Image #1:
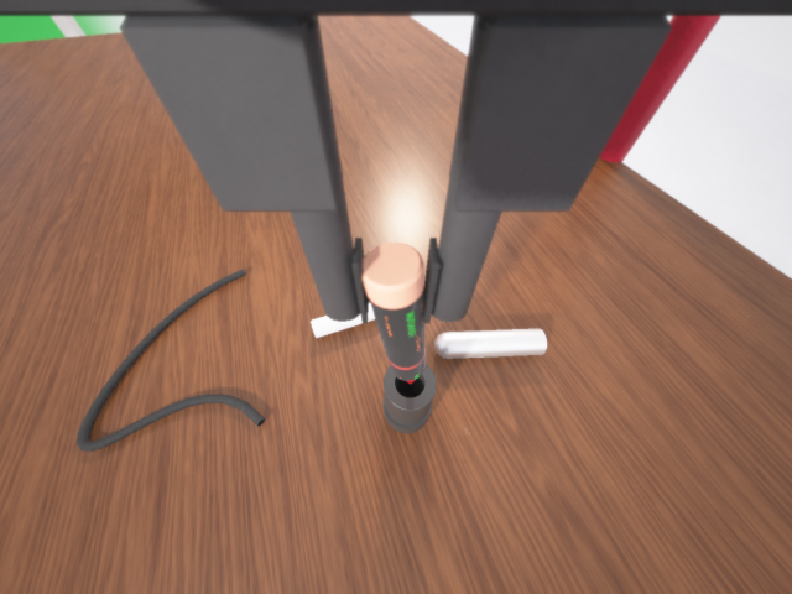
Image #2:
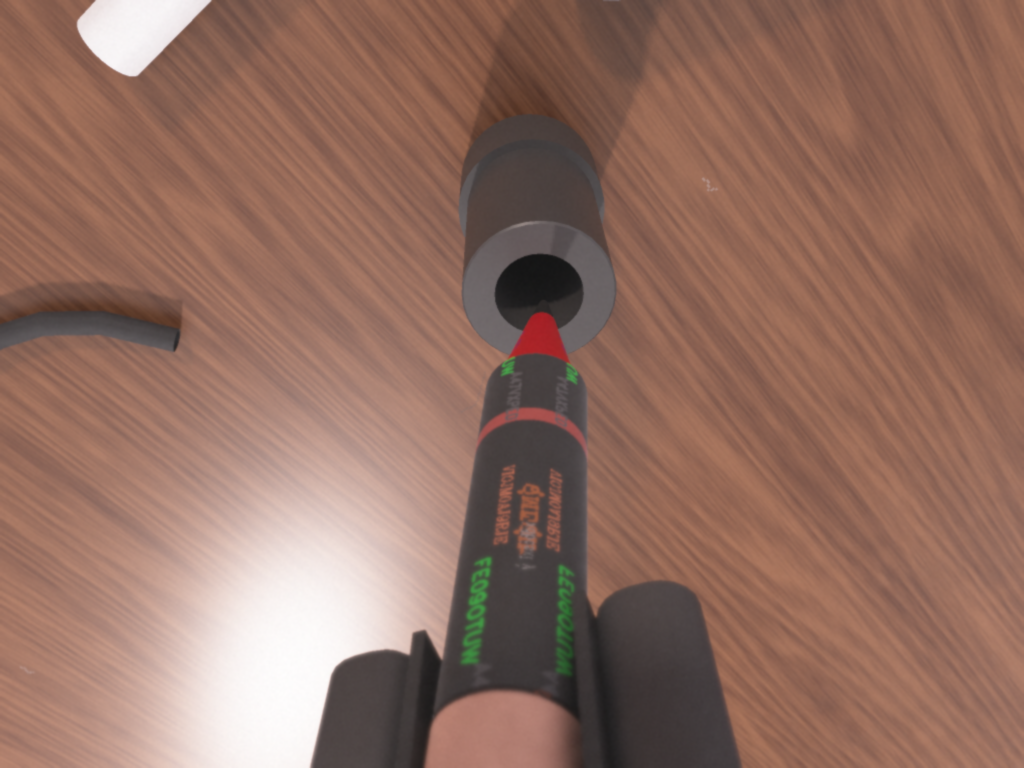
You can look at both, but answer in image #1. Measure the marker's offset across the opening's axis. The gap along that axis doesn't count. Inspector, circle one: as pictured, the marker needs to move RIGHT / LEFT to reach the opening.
Left
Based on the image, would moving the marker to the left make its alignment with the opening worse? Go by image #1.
No
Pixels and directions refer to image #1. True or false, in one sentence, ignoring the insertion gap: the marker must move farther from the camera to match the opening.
True, it must move farther from the camera.
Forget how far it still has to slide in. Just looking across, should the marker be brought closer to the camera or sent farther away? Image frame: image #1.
farther away
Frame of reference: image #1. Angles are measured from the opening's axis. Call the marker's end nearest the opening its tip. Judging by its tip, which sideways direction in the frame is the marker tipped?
Right
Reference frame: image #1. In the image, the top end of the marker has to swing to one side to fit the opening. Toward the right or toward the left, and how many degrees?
Toward the right, 5°
